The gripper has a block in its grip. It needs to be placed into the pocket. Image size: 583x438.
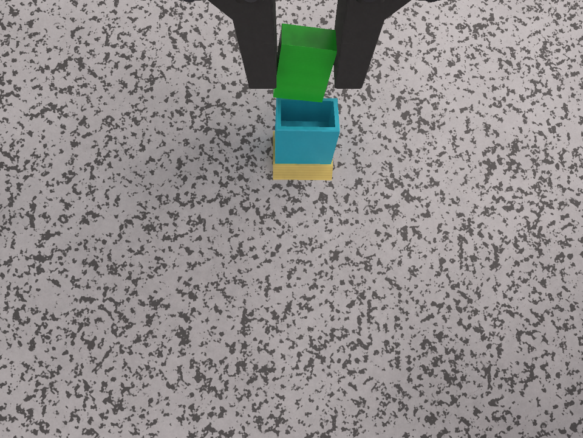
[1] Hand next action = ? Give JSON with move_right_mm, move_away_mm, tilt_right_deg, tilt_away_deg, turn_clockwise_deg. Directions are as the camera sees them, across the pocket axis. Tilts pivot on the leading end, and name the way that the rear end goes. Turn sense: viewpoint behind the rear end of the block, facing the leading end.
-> {"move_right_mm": 4.6, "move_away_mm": -5.8, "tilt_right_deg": -5, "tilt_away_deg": -5, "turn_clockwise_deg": -1}
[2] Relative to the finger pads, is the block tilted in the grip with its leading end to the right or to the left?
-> Left
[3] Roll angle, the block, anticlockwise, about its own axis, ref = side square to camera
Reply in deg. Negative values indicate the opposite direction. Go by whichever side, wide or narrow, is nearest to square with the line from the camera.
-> 10
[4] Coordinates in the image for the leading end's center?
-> (297, 90)
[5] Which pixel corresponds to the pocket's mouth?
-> (307, 113)
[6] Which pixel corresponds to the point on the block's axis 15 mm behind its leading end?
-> (305, 56)
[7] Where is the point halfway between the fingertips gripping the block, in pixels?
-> (305, 65)
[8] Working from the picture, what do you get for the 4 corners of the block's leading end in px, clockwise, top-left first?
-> (273, 77), (321, 83), (321, 102), (273, 97)
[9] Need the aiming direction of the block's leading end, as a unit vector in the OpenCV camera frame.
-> [-0.15, 0.46, 0.87]
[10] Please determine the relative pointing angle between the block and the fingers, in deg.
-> 10
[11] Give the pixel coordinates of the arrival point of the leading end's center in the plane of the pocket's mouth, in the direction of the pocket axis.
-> (296, 98)
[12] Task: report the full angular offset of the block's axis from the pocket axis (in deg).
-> 7
